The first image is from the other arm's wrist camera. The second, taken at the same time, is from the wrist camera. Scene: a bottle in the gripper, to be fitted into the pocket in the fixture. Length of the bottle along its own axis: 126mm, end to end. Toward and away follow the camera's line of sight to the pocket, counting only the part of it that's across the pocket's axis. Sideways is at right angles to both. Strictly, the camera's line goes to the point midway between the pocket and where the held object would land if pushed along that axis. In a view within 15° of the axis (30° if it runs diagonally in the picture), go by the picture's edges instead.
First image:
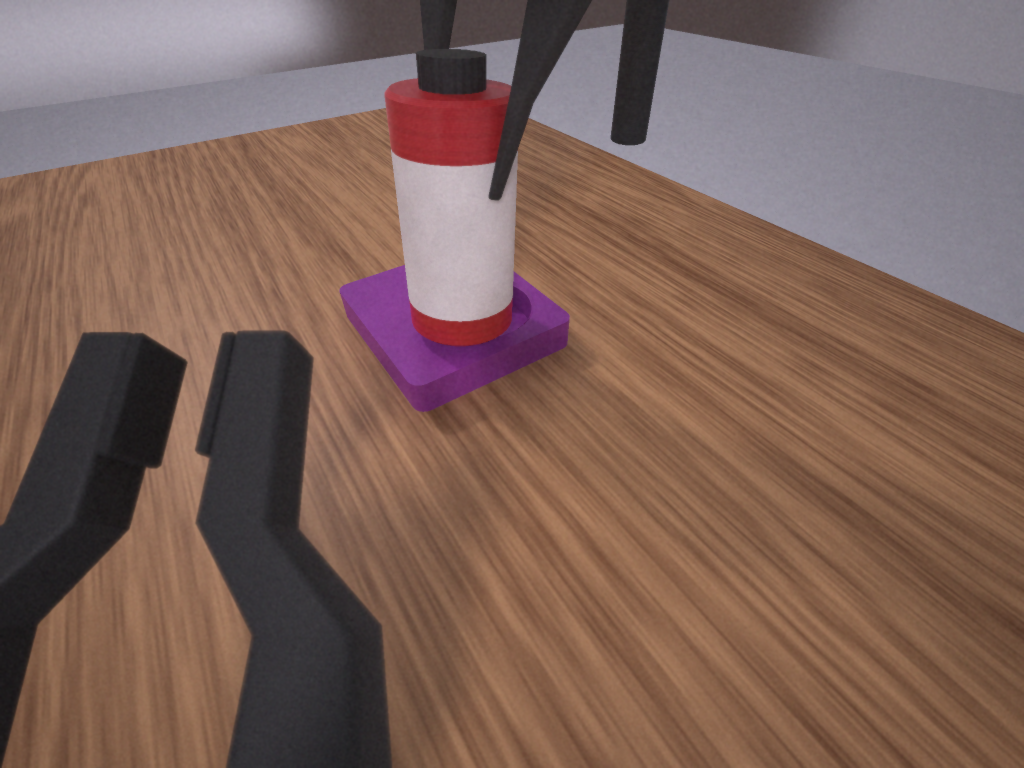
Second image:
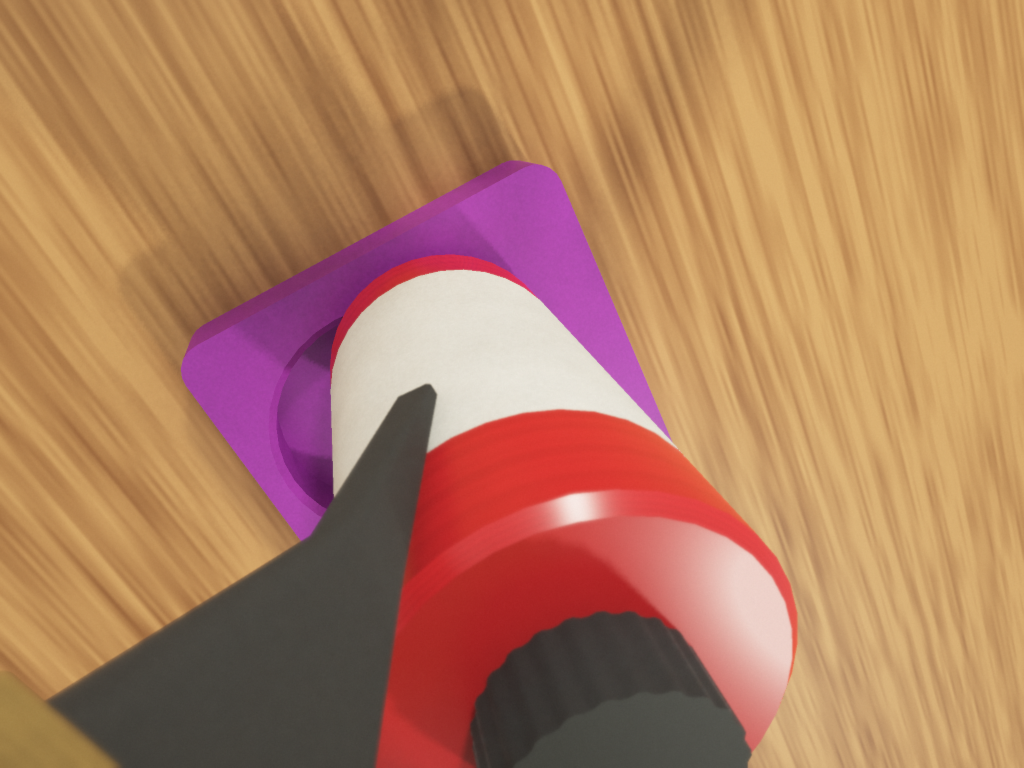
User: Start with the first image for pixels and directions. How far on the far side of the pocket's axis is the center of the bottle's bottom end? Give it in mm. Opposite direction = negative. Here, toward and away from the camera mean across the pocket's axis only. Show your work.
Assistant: The first image: leading end at [462, 319], pocket at [481, 305]
The second image: leading end at [445, 363], pocket at [398, 424]
Let g be the gap along the axis, d the offset away from the first image's camera, and s the offset to the right in the first image
s ≈ -11.6 mm
In the first image it looks -7.3 mm out along the axis: 0.82 g + 0.57 d + 0.01 s = -7.3
In the second image it looks -10.3 mm out along the axis: 0.4 g + 0.87 d - 0.29 s = -10.3
Solving: g = 3.2 mm, d = -17.2 mm
Answer: -17.2
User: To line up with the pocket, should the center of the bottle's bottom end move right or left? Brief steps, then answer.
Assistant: Leading end at [462, 319], pocket at [481, 305]
Gap along the axis ≈ 3.1 mm
Pushed straight in, it lands at [462, 323]
Its miss has a component of 19.8 px left
Scale that way ≈ 1.71 px/mm
Offset = 19.8 / 1.71 = 11.6 mm
Answer: right
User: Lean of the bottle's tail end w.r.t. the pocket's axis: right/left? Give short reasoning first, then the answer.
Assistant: Leading end at [462, 319]
50 mm back along its center line: [458, 235]
If it were straight, that would be at [453, 238]
The difference has a component of 5.1 px right
At about 2.0 px/mm, that's 5.1 / 2.0 = 2.6 mm
Its tail end leans asin(2.6 / 50) = 3° that way, so its leading end points left
Answer: right
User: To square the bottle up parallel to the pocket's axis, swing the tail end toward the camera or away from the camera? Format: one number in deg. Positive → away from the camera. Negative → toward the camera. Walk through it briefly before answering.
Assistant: Leading end at [462, 319]
50 mm back along its center line: [458, 235]
If it were straight, that would be at [453, 238]
The difference has a component of 2.7 px away from the camera
At about 0.95 px/mm, that's 2.7 / 0.95 = 2.8 mm
Its tail end leans asin(2.8 / 50) = 3° that way, so its leading end points toward the camera
Answer: -3
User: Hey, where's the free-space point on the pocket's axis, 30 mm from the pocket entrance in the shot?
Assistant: [478, 260]
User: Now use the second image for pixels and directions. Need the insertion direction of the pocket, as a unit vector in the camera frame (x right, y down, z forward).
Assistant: [-0.28, -0.32, 0.90]
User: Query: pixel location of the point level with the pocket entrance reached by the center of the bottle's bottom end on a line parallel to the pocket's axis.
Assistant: [442, 359]
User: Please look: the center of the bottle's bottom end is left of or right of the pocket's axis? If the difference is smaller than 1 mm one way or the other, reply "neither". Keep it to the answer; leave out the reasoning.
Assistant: right
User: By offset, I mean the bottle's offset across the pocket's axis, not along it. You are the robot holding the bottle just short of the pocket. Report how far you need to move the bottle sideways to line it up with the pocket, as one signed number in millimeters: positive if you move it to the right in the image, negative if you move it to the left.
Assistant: -17.6 mm
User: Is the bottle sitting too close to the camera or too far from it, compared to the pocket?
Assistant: Too close
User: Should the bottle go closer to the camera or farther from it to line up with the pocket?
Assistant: Farther
